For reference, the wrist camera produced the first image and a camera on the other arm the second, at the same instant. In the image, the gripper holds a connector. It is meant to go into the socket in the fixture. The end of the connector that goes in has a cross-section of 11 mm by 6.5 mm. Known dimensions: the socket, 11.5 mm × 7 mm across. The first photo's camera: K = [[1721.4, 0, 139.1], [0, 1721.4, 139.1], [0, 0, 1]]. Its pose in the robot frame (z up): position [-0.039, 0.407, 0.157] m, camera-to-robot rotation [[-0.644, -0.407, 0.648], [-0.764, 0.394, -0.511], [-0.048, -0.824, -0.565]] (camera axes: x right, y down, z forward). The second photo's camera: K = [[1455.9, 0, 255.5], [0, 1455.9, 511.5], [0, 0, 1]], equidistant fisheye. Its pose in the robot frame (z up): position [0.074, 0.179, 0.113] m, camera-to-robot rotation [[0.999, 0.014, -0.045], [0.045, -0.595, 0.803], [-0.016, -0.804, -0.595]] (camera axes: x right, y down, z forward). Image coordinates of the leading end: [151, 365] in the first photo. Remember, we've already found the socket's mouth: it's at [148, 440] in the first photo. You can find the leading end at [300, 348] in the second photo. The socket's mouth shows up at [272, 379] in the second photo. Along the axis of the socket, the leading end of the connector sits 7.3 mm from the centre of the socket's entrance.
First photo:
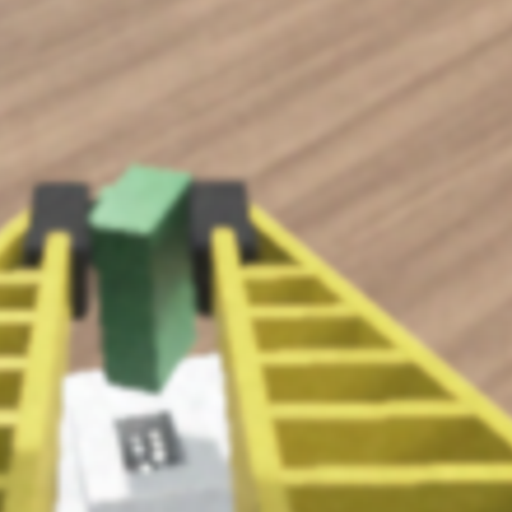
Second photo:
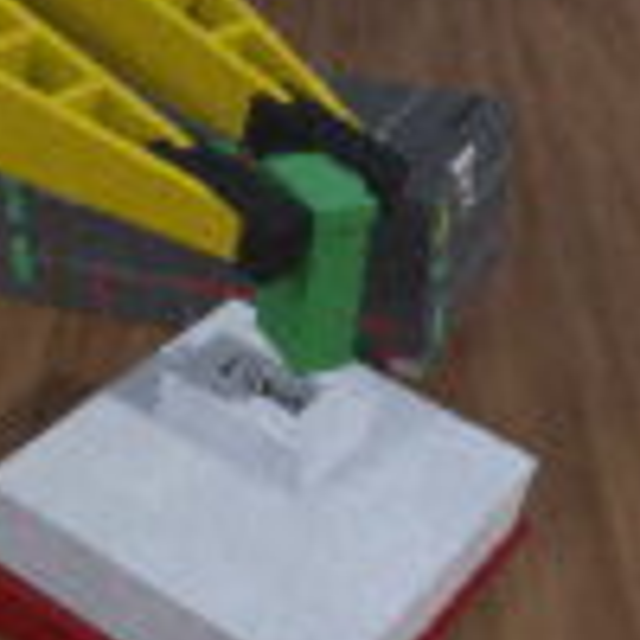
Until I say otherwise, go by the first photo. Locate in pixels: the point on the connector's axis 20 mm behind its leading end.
[140, 206]

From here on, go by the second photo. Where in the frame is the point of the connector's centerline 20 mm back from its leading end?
[318, 189]

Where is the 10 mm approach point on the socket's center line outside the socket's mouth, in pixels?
[286, 309]

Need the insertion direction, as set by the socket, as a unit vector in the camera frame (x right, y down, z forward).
[-0.15, 0.72, 0.68]

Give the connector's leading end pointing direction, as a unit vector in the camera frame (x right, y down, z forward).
[-0.08, 0.76, 0.65]

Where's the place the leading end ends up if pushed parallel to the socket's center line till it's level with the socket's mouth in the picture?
[289, 398]

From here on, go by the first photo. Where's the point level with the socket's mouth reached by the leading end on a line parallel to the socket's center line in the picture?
[156, 422]

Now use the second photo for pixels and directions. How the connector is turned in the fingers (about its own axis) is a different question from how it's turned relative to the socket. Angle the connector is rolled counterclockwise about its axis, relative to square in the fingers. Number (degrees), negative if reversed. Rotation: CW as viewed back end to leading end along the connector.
-22.9

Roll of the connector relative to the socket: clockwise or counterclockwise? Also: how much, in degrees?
Clockwise, 30.7°

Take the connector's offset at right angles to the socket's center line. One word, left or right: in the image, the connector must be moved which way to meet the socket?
left

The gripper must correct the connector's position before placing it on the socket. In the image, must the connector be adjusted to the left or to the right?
To the left

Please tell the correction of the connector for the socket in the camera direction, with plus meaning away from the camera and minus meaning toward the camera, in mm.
+3 mm

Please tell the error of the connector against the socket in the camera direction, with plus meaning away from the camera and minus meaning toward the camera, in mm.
-3 mm

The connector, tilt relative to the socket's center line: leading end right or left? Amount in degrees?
Right, 4.9°

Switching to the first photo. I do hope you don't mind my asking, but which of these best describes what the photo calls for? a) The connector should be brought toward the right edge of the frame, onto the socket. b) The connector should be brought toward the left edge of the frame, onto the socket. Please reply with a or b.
b
